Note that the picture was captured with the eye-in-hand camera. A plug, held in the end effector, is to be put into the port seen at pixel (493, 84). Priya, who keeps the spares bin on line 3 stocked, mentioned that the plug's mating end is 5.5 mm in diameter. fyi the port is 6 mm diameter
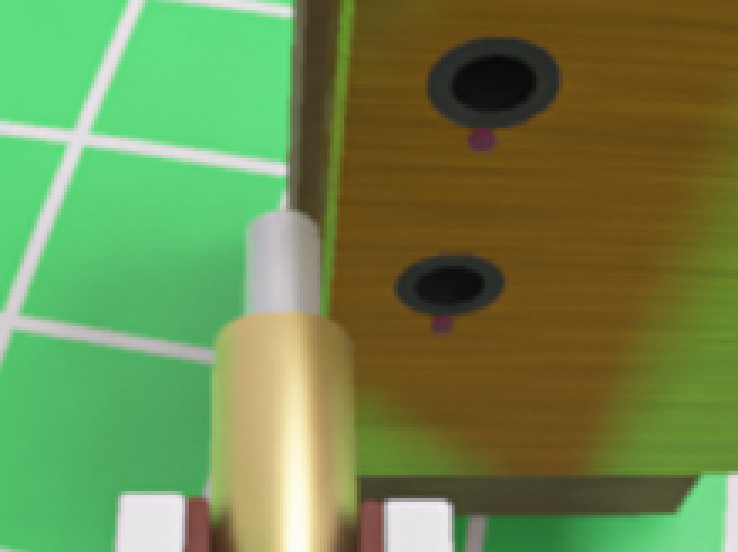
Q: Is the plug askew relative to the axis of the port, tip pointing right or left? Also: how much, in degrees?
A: 0°
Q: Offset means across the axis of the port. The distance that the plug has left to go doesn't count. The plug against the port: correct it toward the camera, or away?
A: toward the camera
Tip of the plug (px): (282, 225)
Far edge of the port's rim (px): (492, 113)
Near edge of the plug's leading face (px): (280, 210)
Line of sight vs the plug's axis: 53°
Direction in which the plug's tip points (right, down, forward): [-0.04, -0.91, 0.42]
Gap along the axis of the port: 1.4 mm
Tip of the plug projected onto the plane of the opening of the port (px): (282, 211)
